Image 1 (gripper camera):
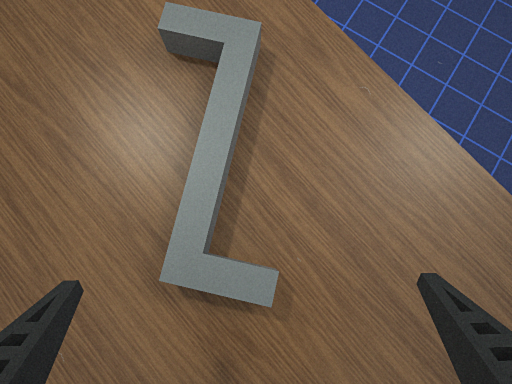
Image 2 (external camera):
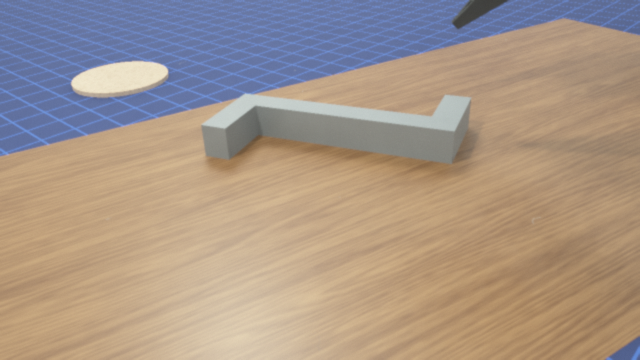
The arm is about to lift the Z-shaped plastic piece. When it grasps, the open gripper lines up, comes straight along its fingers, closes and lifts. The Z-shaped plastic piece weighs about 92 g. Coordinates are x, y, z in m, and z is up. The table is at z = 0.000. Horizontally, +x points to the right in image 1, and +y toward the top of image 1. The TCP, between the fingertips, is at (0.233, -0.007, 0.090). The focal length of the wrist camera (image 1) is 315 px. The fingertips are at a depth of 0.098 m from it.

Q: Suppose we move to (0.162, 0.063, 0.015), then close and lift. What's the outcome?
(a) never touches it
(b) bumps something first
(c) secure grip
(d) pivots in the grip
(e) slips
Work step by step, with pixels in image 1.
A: Open fingertips: (38, 144) and (220, 142)
Their height above the table: 0.015 m
Way in: a finger hits the Z-shaped plastic piece at (219, 157).
Answer: b

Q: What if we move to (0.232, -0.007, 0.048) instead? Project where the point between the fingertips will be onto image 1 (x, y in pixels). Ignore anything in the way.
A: (250, 271)
